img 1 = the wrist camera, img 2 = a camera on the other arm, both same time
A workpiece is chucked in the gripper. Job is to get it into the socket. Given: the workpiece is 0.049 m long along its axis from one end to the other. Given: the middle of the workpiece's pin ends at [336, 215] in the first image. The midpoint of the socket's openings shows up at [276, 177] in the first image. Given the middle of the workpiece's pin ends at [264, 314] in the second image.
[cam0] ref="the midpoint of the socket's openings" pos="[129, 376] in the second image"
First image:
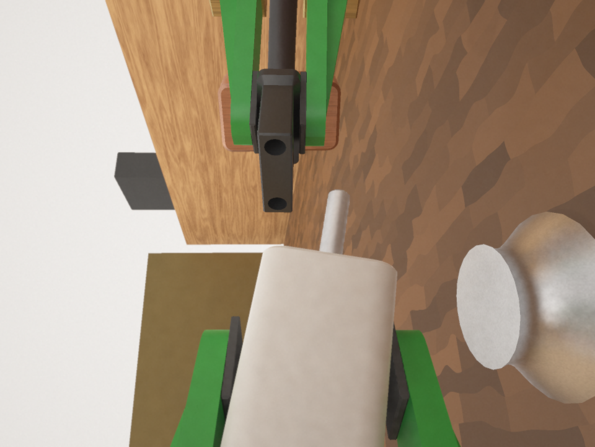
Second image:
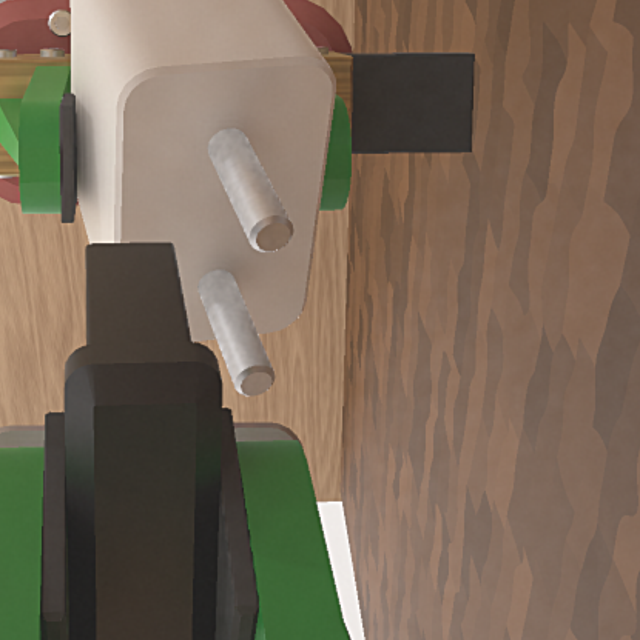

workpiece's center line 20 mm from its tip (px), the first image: [323, 302]
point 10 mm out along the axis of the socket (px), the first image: [274, 210]
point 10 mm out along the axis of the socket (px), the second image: [125, 321]
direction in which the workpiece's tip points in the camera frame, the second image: [0.20, 0.53, -0.82]
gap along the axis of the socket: 11 mm
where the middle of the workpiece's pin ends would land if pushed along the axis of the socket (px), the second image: [283, 376]
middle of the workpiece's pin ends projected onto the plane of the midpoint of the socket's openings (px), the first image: [334, 177]
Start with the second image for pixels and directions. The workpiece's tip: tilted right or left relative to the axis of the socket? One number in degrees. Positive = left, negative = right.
-6.3
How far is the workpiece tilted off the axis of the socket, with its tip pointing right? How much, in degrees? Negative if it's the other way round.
+6.3
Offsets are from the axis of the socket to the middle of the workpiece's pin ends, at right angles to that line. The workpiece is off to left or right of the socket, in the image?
Right
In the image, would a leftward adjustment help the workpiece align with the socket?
Yes
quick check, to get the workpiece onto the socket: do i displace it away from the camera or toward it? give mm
toward the camera, 3 mm
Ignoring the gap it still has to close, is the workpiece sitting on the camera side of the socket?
No
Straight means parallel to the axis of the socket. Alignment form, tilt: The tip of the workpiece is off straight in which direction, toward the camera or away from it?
The tip is off straight by 14.1° away from the camera.
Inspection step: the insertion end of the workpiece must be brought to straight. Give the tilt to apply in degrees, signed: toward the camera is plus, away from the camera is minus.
14.1°
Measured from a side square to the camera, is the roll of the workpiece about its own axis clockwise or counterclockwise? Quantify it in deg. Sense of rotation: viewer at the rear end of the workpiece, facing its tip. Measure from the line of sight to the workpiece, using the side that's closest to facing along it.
22.8 degrees counterclockwise
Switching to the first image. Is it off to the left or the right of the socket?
right
